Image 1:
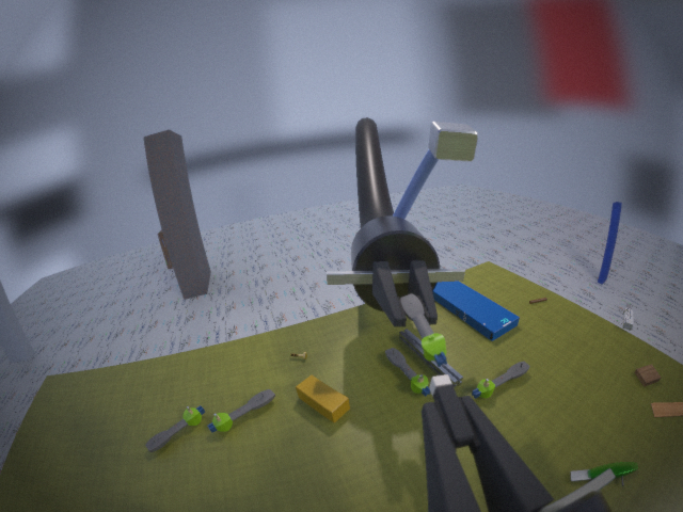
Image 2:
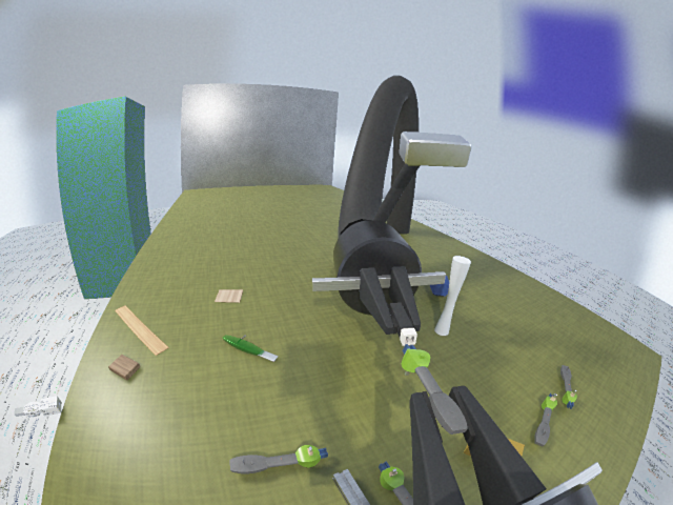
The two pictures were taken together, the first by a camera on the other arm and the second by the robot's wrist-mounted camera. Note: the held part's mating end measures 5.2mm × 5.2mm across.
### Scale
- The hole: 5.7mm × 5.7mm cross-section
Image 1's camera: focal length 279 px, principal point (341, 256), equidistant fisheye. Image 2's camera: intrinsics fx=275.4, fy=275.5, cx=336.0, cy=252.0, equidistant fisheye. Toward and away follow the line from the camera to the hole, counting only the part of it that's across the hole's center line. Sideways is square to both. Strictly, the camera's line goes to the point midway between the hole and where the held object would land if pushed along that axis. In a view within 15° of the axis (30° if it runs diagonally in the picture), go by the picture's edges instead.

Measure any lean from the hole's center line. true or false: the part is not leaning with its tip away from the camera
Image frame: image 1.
false

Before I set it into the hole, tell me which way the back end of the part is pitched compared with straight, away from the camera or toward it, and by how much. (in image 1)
Toward the camera by 5°

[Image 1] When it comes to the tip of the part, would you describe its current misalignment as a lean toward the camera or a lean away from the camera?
Away

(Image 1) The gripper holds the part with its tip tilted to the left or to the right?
The tip is tilted to the right.

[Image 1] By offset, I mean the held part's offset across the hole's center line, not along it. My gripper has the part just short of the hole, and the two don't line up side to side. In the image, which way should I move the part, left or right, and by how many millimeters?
Left, 5.6 mm

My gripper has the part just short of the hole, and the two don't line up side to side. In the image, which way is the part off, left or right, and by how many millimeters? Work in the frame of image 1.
Right, 5.6 mm

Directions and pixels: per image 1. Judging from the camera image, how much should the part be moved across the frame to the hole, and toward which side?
5.6 mm toward the left
